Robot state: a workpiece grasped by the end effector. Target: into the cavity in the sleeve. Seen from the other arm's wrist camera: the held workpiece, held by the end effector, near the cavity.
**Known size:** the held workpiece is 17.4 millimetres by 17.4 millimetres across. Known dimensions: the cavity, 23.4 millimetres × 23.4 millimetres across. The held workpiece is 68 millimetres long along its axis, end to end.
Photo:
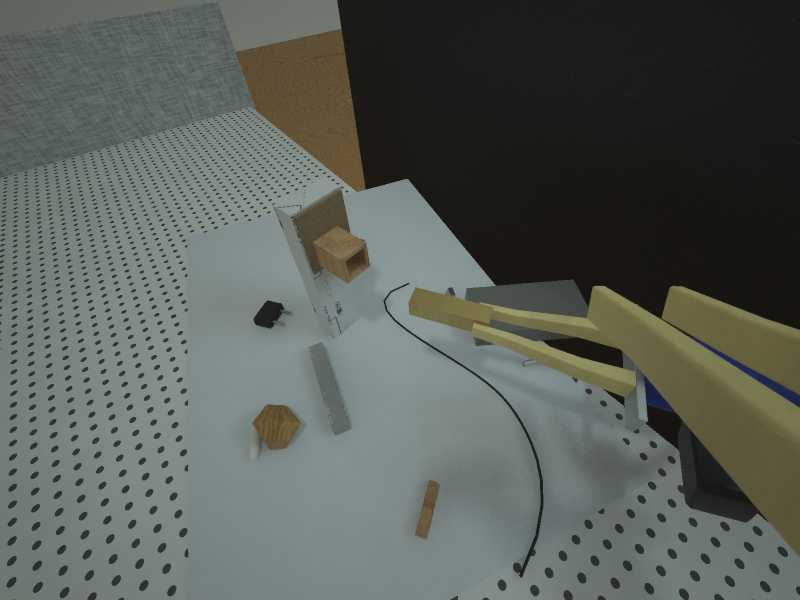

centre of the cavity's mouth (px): (356,263)
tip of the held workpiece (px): (412,300)
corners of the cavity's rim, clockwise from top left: (345,261), (363,247), (366,265), (349,278)
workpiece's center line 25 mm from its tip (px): (439,308)
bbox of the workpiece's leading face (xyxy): [408, 287, 415, 314]
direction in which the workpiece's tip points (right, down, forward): [-0.94, -0.25, 0.24]
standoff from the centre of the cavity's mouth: 72.0 mm
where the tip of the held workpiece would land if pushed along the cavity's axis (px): (354,264)
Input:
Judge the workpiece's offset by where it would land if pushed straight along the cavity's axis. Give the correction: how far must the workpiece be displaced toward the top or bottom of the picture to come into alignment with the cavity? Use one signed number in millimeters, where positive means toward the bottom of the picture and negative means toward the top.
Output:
-2.4 mm
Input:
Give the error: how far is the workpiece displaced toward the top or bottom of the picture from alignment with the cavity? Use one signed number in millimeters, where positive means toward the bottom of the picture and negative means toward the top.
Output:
+2.4 mm
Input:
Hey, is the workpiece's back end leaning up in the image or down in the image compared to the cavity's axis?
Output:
up
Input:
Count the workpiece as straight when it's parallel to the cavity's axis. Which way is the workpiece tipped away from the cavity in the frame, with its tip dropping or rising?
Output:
dropping
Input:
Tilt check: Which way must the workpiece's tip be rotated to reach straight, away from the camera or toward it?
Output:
The tip must be rotated 12° away from the camera.
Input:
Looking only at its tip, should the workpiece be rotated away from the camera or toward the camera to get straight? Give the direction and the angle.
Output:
Away from the camera, 12°
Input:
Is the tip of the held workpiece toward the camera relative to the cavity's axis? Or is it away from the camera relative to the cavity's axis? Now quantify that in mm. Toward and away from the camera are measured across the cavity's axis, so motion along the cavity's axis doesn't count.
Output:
toward, 1.4 mm
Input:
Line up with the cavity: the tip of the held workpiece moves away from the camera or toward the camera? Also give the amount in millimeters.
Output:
away, 1.4 mm
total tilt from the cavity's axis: 20 degrees
